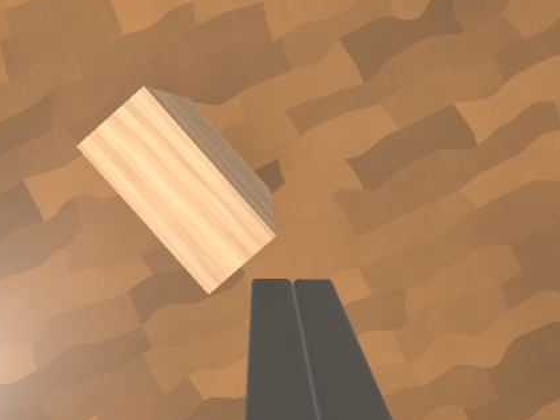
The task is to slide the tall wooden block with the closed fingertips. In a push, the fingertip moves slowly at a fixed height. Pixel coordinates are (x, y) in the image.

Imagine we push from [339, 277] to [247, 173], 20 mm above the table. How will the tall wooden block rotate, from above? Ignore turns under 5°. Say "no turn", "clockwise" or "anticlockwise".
anticlockwise
